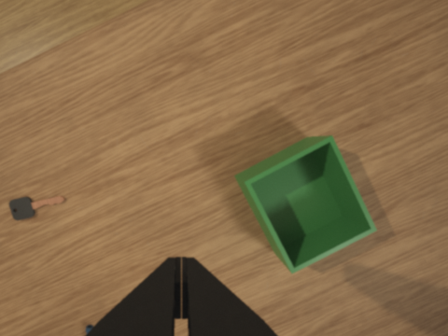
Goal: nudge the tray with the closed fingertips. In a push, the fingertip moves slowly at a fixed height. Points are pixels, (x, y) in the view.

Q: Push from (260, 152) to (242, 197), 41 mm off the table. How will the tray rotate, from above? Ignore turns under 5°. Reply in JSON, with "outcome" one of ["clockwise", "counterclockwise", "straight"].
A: {"outcome": "counterclockwise"}
